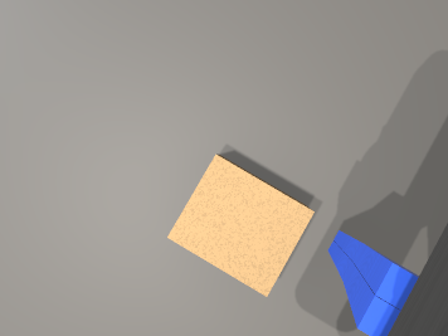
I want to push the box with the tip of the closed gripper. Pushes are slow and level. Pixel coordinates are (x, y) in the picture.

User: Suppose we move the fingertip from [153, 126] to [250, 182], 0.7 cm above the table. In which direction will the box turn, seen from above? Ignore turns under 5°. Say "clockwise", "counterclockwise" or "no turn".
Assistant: clockwise
